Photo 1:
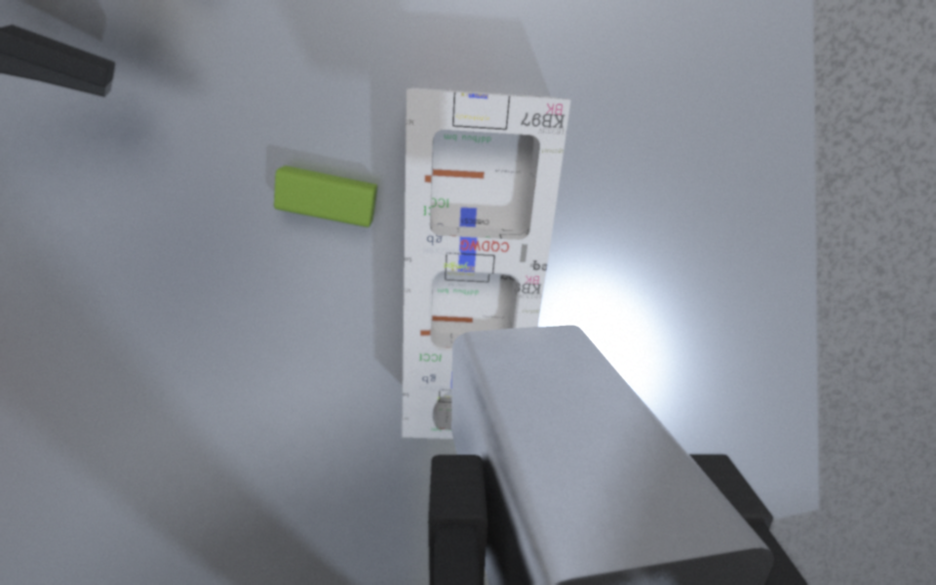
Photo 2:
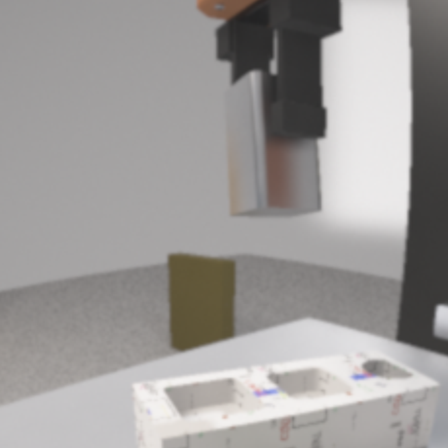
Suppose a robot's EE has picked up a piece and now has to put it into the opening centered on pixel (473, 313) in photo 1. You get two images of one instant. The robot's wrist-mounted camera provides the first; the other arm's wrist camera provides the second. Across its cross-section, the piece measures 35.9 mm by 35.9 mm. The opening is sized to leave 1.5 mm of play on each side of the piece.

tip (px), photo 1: (516, 385)
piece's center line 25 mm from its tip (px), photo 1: (547, 448)
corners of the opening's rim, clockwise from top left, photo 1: (432, 271), (519, 276), (510, 351), (429, 348)
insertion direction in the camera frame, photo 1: [-0.02, -0.42, 0.91]
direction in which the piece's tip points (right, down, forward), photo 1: [-0.18, -0.43, 0.89]
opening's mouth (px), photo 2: (309, 381)
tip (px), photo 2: (275, 212)
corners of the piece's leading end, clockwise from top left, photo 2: (227, 216), (260, 207), (325, 210), (286, 217)
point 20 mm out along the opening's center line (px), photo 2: (312, 347)
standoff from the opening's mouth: 91.4 mm
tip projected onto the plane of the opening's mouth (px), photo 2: (269, 382)
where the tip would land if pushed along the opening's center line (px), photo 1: (491, 269)
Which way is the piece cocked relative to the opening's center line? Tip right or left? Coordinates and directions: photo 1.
left
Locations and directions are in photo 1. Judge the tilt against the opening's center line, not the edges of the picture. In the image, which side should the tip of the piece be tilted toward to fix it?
Right
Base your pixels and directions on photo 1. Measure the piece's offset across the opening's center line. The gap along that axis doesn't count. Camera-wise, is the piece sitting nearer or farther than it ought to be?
nearer
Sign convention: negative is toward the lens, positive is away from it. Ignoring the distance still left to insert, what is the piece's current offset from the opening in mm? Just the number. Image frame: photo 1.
-20.1
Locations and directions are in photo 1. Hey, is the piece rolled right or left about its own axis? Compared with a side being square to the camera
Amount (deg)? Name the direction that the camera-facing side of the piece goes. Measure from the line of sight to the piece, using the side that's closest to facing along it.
25° right
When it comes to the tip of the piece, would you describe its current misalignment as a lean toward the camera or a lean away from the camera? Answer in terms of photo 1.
Toward
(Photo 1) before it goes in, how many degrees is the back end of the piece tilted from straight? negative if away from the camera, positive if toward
-3°
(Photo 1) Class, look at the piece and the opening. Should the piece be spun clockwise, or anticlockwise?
clockwise
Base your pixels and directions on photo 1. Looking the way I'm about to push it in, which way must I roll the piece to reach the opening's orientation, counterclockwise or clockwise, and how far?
Clockwise, 3°.
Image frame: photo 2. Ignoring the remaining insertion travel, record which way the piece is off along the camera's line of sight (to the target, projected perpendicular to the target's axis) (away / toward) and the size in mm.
Toward, 5.5 mm
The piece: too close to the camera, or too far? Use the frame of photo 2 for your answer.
Too close
